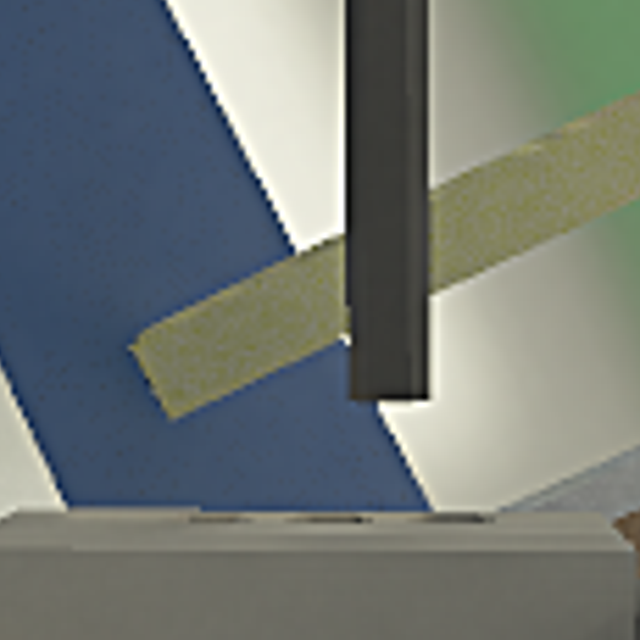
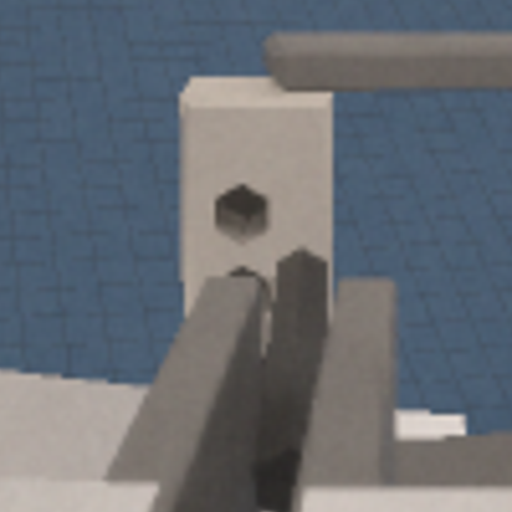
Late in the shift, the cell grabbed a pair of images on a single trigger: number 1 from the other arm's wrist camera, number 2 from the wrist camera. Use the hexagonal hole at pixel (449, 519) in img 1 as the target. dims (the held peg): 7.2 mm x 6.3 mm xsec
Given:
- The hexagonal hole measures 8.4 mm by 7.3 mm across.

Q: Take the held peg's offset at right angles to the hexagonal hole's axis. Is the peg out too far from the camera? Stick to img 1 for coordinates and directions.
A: No

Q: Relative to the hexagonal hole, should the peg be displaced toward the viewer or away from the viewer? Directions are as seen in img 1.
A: Away from the viewer

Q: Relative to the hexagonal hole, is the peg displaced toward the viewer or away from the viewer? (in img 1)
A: Toward the viewer

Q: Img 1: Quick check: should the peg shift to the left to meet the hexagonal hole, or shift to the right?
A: It should shift to the right.

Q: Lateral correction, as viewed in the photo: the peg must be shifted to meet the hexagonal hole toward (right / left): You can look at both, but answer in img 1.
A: Right

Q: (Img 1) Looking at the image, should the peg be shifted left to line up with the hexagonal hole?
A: No
